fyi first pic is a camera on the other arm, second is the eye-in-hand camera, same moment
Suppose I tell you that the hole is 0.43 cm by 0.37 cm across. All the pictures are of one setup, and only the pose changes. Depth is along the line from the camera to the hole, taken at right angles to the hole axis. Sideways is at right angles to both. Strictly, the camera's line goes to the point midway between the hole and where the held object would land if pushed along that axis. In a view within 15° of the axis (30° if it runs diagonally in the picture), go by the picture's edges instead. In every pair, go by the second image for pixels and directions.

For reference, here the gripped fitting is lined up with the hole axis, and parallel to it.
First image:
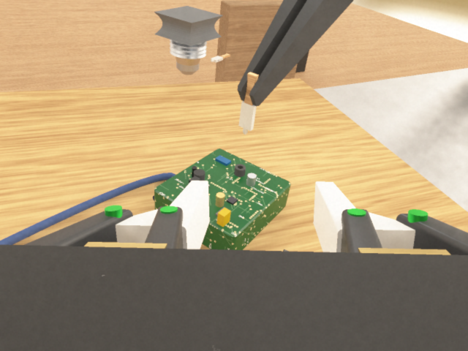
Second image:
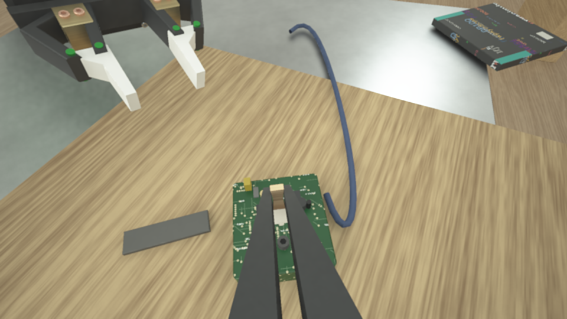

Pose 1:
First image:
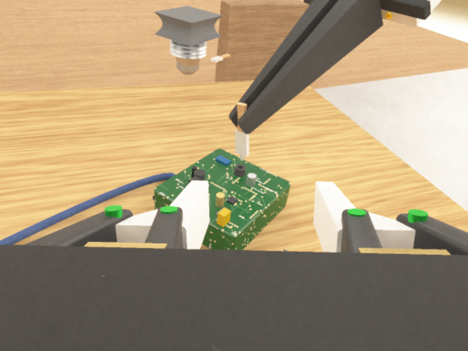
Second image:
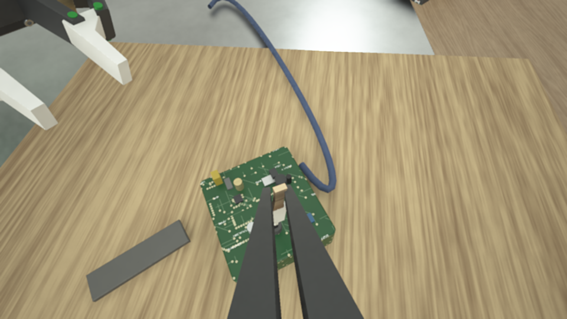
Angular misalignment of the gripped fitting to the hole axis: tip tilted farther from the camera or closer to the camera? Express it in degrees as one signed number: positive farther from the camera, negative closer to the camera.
-1

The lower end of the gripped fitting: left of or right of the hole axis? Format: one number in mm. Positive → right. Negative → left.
0.2

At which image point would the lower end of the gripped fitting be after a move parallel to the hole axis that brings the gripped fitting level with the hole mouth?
(275,227)

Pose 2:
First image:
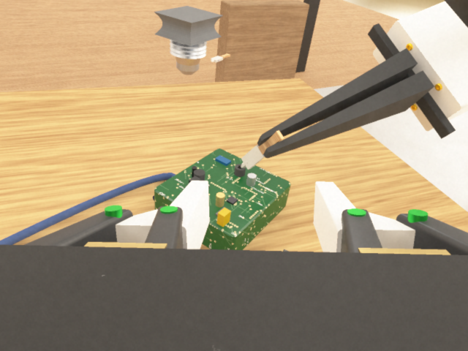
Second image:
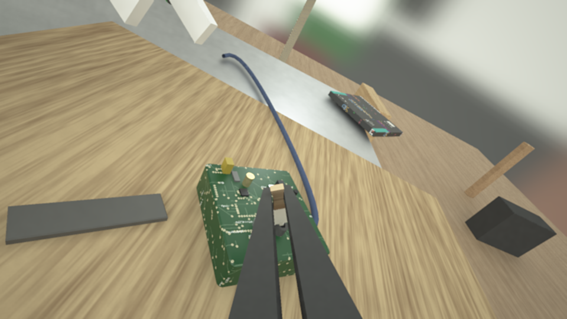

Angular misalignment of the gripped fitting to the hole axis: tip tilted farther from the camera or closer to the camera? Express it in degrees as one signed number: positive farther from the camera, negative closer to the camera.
30

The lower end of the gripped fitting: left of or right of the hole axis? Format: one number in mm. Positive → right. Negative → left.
-0.7

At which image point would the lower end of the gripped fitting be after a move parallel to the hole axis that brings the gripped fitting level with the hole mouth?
(280,224)

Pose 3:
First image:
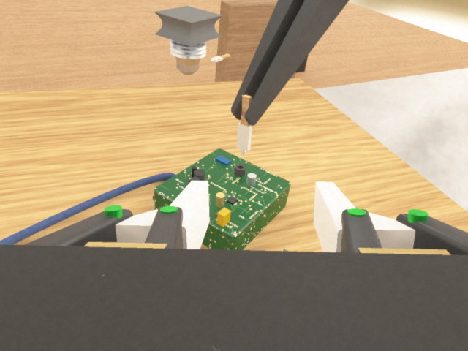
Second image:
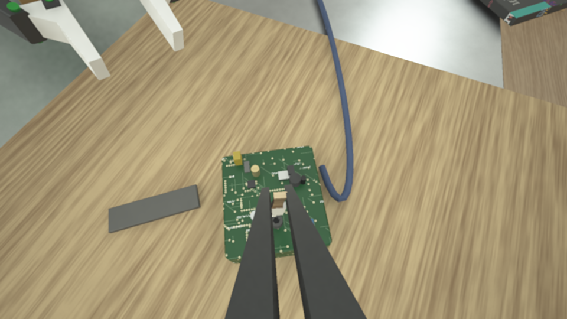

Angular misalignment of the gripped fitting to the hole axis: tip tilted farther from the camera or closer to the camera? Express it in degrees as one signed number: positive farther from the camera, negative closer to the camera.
5

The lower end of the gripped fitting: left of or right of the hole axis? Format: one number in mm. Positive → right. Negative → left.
-0.9

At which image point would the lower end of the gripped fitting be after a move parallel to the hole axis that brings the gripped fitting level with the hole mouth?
(274,219)

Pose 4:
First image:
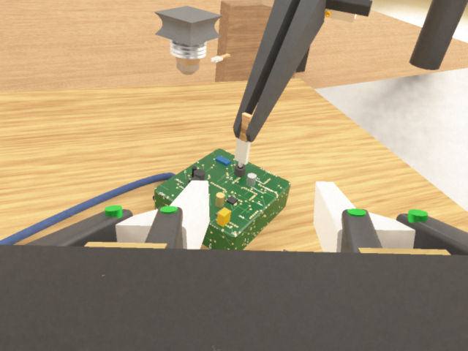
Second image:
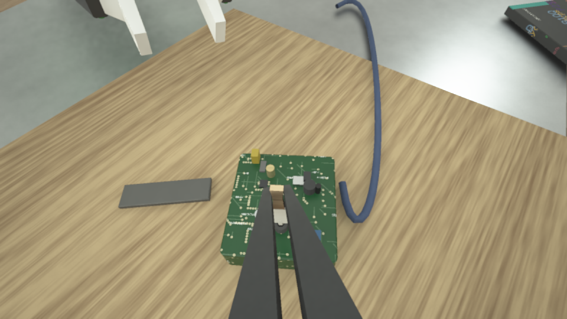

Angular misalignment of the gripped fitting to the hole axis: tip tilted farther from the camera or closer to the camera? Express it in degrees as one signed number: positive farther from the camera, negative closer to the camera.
0

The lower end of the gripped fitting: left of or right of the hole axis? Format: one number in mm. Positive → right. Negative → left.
0.1

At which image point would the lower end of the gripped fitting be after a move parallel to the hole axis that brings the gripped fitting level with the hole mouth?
(281,223)

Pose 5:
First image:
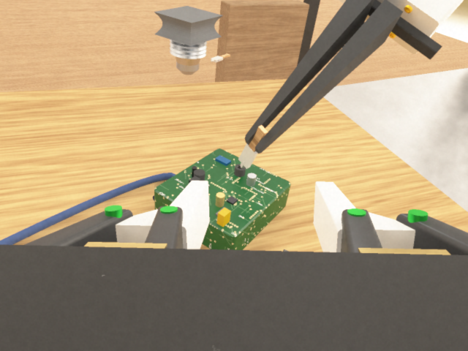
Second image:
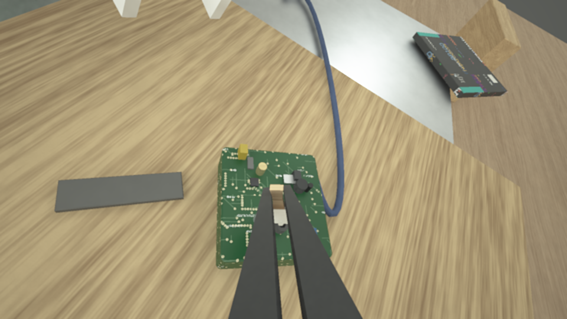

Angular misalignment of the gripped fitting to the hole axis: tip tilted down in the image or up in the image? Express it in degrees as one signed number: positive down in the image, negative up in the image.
5

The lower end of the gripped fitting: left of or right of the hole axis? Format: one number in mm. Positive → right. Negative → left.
-1.0

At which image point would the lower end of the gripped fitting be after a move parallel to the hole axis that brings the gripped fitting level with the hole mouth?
(280,224)
